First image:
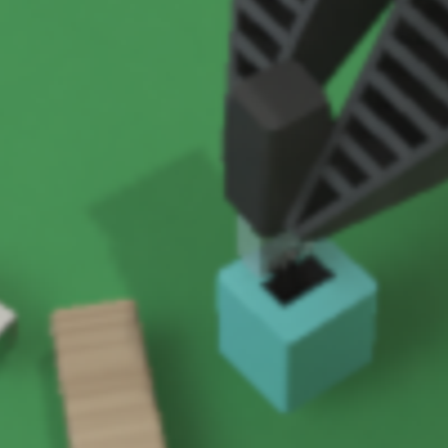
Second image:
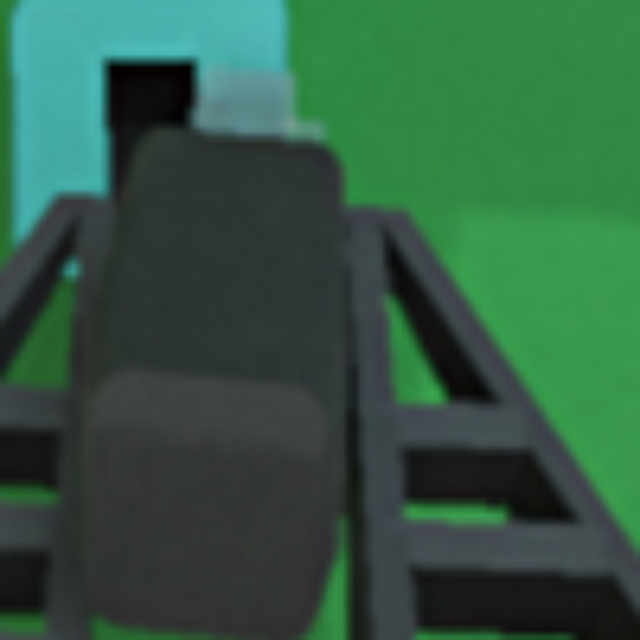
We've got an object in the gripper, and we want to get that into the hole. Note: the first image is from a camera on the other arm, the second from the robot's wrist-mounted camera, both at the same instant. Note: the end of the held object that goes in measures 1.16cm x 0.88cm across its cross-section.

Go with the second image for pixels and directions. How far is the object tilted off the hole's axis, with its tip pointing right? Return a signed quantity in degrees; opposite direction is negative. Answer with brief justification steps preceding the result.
Tip at (246, 148)
30 mm back along its center line: (220, 371)
If it were straight, that would be at (265, 404)
The difference has a component of 44.0 px left
At about 18.03 px/mm, that's 44.0 / 18.03 = 2.4 mm
Its back end leans asin(2.4 / 30) = 5° that way, so its tip points right
Answer: 5

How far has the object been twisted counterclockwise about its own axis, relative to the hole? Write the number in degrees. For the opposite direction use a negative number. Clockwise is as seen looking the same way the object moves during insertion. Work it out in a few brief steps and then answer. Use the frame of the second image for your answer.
Across its tip, its midline runs from (186, 143) to (306, 153)
Matched to the hole, that would run from (186, 147) to (306, 149)
So it's rolled about 3° clockwise
Answer: -3

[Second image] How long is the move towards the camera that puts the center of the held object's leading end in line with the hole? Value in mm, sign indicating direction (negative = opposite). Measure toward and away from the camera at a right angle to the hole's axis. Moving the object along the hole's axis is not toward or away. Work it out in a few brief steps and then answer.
The second image: tip at (246, 148), hole at (150, 136)
The first image: tip at (275, 252), hole at (297, 280)
Let g be the gap along the axis, d the offset away from the second image's camera, and s the offset to the right in the second image
s ≈ 7.0 mm
In the second image it looks 0.5 mm out along the axis: 0.43 g + 0.9 d - 0.06 s = 0.5
In the first image it looks 4.8 mm out along the axis: 0.66 g + 0.49 d + 0.57 s = 4.8
Solving: g = 0.7 mm, d = 0.7 mm
Answer: 0.7

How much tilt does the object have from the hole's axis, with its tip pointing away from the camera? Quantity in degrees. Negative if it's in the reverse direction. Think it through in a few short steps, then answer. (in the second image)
Tip at (246, 148)
30 mm back along its center line: (220, 371)
If it were straight, that would be at (265, 404)
The difference has a component of 31.8 px closer to the camera
At about 17.6 px/mm, that's 31.8 / 17.6 = 1.8 mm
Its back end leans asin(1.8 / 30) = 3° that way, so its tip points farther from the camera
Answer: 3

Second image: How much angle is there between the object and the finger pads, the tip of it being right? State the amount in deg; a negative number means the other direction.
5
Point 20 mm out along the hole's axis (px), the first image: (300, 200)
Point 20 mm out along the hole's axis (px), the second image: (143, 287)
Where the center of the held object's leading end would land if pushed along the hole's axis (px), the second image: (246, 144)
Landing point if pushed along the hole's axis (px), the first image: (275, 254)

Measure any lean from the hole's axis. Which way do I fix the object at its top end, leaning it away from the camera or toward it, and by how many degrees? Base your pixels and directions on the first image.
Away from the camera, 6°

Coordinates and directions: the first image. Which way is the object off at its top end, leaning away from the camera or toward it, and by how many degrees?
Toward the camera, 6°
